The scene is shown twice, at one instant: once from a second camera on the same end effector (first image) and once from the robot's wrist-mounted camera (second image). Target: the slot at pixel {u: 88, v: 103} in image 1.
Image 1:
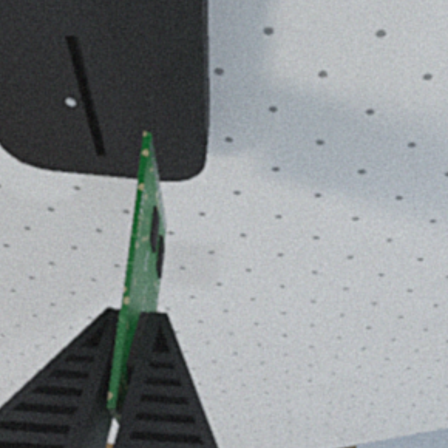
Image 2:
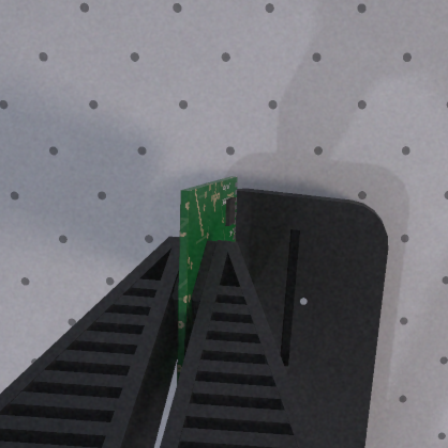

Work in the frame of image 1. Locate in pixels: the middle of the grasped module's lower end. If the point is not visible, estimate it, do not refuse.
x=156, y=182
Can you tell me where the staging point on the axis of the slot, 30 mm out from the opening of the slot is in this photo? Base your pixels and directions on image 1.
x=72, y=212
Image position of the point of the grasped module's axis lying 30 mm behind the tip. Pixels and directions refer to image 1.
x=143, y=288
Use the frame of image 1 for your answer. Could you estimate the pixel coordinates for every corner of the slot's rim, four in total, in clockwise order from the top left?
x=64, y=34, x=77, y=36, x=107, y=156, x=96, y=155
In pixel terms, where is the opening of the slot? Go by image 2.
x=289, y=299
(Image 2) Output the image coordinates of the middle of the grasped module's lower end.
x=231, y=250
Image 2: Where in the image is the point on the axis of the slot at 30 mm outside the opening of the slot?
x=279, y=321
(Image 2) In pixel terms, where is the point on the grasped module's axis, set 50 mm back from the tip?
x=198, y=281
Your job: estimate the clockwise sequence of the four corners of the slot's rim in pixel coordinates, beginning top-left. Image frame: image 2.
x=290, y=229, x=300, y=230, x=288, y=366, x=279, y=365
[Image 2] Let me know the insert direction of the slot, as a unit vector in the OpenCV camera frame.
[-0.02, -0.27, 0.96]
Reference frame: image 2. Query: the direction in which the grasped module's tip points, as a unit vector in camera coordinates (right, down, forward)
[-0.03, -0.27, 0.96]
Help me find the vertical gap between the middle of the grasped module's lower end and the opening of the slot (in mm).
10.7 mm
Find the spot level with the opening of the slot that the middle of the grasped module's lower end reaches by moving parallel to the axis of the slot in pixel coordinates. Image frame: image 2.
x=237, y=245
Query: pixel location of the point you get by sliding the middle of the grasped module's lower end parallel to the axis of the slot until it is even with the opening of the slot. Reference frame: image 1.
x=160, y=147
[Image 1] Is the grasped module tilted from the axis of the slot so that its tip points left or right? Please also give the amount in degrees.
Right, 1°
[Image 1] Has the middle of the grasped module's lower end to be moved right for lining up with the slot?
No
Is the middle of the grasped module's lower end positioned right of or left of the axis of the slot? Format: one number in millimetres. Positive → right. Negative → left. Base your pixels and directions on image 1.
+18.8
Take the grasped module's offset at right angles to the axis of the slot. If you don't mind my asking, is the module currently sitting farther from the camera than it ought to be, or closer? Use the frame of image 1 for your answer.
farther
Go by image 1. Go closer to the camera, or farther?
Closer.
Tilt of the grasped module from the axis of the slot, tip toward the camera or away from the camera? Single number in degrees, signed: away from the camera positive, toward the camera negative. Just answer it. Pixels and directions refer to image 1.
0
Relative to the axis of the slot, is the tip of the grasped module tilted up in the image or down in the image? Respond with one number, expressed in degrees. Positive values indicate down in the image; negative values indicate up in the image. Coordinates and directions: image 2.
0
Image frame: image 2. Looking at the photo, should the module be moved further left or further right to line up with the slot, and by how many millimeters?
Further right, 14.6 mm
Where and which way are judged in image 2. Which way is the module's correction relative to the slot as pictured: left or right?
Right
